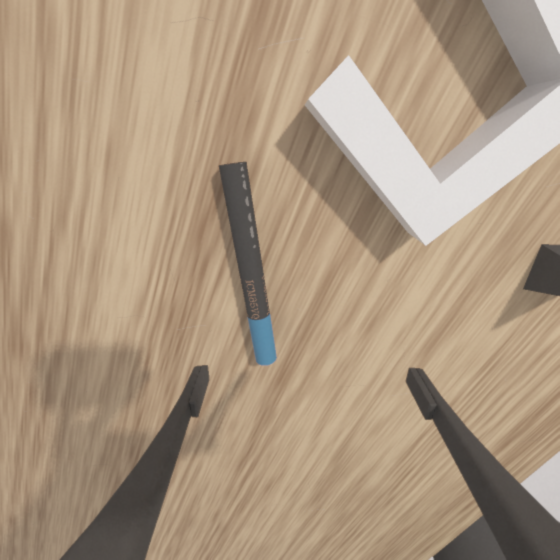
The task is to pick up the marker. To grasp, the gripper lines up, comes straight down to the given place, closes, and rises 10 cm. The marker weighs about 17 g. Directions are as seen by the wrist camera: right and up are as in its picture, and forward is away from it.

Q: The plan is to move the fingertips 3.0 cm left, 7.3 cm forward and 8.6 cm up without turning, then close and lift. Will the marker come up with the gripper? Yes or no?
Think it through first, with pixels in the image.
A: Open fingertips: (187, 186) and (301, 187)
Their height above the table: 0.7 cm
Way in: clear.
The fingers overlap it by 0.9 cm from their tips.
Width at the pads: 1.5 cm
Once gripped, the pads press on it about 5° from head-on.
Weight: about 17 g
Center of mass: (252, 276), 5.7 cm horizontally from the middle of where it's gripped
The pads can hold that.
Answer: Yes
